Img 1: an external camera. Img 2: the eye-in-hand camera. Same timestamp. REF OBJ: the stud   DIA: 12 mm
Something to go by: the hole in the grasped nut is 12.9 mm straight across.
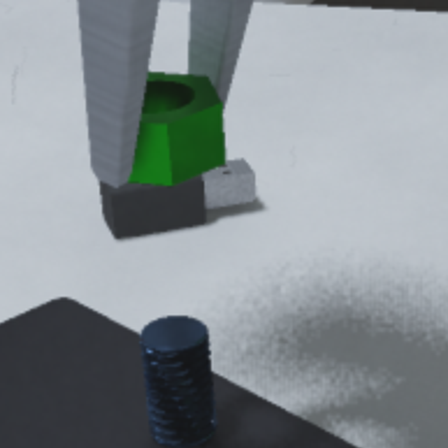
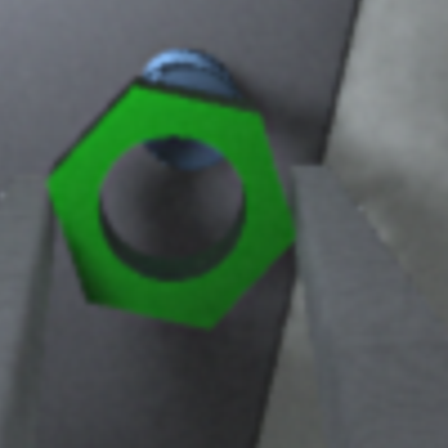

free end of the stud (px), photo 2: [189, 118]
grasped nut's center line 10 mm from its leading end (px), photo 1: [153, 98]
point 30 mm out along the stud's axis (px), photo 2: [193, 160]
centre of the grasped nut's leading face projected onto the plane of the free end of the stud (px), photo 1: [177, 339]
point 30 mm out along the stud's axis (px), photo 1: [157, 166]
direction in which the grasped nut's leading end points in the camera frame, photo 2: [-0.08, -0.09, 0.99]
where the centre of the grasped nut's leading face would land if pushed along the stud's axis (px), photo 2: [170, 139]

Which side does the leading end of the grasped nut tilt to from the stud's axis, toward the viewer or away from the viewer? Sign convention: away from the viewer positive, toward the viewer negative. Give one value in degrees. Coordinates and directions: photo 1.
0
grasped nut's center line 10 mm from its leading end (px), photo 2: [172, 208]

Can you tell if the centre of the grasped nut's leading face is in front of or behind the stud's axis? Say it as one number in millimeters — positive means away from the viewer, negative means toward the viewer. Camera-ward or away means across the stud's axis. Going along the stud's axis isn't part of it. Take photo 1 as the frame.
-3.0

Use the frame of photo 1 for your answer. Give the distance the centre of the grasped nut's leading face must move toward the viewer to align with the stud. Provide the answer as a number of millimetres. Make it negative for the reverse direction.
-3.0
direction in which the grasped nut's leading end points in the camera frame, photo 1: [0.02, 0.81, 0.59]
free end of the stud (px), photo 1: [173, 331]
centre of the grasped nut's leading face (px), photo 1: [159, 158]
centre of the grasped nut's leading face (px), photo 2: [171, 189]

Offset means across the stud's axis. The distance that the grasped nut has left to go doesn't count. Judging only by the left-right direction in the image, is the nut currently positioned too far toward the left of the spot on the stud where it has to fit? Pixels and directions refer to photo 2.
Yes
